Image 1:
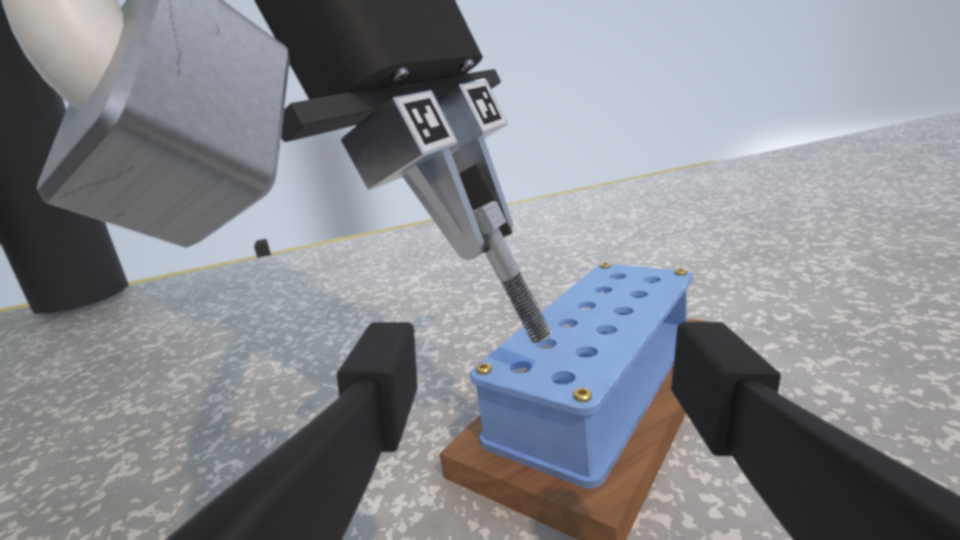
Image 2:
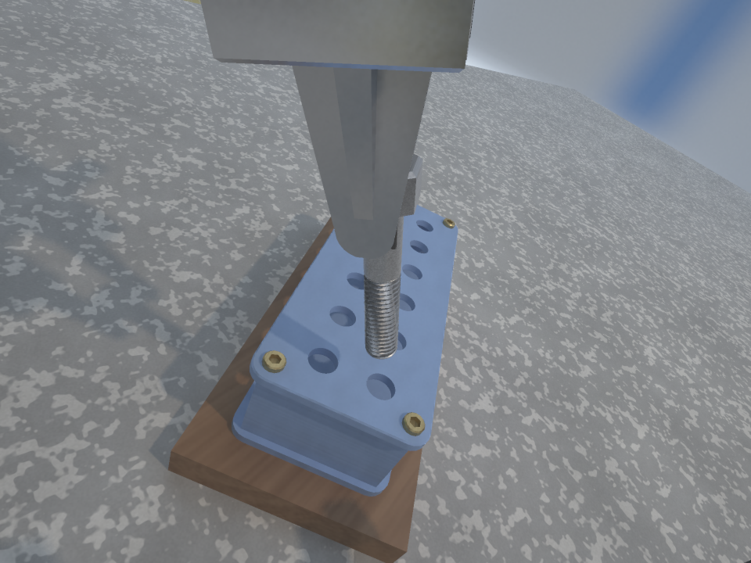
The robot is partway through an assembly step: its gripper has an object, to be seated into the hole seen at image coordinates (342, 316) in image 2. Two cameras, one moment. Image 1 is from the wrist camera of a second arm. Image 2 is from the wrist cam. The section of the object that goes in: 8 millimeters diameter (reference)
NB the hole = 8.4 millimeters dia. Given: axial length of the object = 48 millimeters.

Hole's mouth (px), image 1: [546, 343]
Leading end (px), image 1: [542, 337]
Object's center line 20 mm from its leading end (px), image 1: [515, 286]
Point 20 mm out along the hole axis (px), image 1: [541, 296]
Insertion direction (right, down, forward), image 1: [0.13, 0.94, 0.31]
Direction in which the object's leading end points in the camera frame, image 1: [0.46, 0.88, 0.15]
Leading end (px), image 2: [381, 347]
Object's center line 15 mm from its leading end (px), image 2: [381, 302]
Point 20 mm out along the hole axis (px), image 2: [366, 267]
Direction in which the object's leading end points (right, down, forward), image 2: [0.00, 0.76, 0.66]
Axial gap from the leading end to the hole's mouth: 15 mm
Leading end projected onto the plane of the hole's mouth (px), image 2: [360, 382]
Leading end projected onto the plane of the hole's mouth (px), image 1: [546, 376]

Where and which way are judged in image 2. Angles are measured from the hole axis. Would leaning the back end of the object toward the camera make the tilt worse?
Yes

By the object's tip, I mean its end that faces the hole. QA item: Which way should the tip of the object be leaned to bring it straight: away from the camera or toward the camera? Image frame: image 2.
The tip should be leaned 7° toward the camera.

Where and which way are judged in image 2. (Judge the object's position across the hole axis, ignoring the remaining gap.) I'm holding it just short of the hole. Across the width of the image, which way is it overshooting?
To the right.

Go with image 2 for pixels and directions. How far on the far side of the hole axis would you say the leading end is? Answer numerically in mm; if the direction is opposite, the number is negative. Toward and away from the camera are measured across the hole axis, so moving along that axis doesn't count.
-20

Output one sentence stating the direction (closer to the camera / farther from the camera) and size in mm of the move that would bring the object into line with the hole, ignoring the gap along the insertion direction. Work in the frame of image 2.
Move it 20 mm farther from the camera.
